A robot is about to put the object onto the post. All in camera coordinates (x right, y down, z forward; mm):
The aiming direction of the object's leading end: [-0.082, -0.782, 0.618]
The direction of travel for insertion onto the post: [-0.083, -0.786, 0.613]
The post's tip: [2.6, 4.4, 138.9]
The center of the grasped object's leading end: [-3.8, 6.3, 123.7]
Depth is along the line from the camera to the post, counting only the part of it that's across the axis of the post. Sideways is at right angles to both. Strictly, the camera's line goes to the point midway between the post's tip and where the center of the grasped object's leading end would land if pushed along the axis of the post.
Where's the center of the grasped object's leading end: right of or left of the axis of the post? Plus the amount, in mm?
Left, 6.7 mm
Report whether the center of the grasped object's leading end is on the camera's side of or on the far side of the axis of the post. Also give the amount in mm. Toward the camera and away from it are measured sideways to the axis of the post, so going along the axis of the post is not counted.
Camera's side, 11.2 mm
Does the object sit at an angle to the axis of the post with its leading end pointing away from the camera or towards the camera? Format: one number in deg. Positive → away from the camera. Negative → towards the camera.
0
